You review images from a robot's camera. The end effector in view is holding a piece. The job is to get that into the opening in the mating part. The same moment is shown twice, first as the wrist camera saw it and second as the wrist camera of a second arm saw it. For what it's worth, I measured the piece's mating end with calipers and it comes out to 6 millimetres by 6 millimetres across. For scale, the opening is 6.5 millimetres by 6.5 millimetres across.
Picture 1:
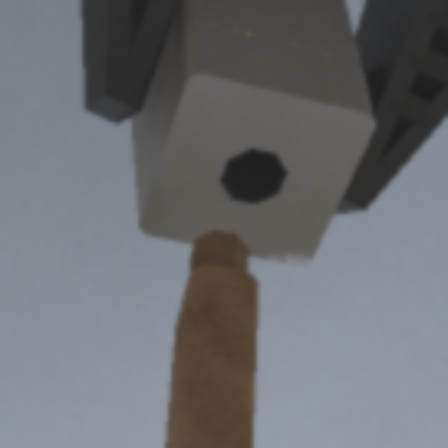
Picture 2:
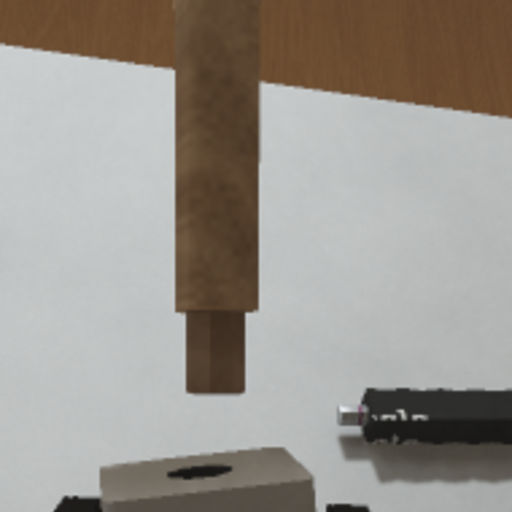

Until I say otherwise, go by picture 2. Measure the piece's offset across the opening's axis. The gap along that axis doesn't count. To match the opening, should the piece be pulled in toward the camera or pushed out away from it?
Pulled in
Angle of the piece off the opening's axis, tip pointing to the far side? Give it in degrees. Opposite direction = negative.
-5
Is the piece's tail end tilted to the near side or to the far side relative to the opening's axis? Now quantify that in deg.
Far side, 5°
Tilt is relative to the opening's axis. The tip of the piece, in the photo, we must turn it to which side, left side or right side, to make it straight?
right
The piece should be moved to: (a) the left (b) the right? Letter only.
a
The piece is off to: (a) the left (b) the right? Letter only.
b
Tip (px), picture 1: (219, 251)
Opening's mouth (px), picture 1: (253, 177)
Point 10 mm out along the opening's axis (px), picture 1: (262, 237)
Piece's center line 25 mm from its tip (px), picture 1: (208, 429)
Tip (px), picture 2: (215, 393)
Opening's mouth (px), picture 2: (199, 471)
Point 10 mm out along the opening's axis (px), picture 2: (190, 375)
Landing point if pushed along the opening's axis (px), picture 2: (221, 460)
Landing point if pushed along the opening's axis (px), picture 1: (214, 207)
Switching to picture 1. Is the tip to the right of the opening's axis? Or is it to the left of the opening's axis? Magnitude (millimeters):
Left, 4.7 mm
